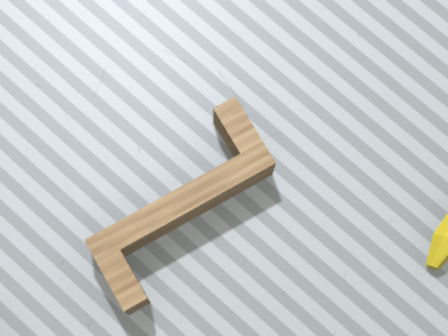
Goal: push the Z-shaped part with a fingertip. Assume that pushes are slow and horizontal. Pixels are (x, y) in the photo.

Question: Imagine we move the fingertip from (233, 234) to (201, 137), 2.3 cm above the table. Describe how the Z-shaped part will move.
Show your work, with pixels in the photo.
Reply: In the photo, it goes mostly up.
The center of mass is at (181, 206).
The push's line passes right of the center of mass.
Pushing up, right of the center of mass, turns it counterclockwise.
Answer: It slides, and turns counterclockwise by about 30° (seen from above).
